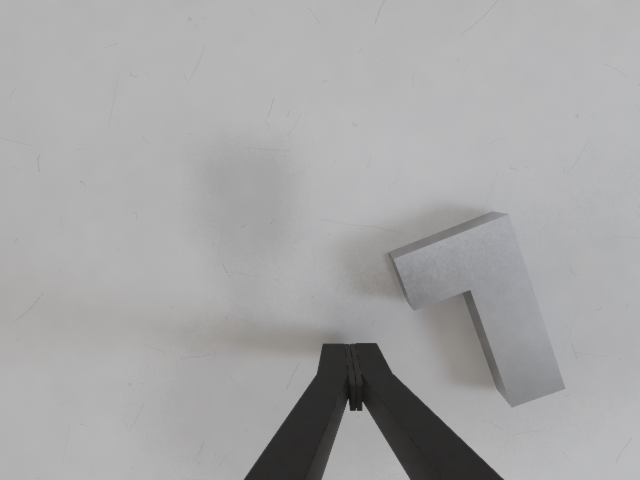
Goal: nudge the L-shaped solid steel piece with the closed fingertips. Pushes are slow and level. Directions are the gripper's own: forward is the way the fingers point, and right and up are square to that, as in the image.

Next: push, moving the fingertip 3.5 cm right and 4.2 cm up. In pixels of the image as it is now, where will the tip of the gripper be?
(440, 253)

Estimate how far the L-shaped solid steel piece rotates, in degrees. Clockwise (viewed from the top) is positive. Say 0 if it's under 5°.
38
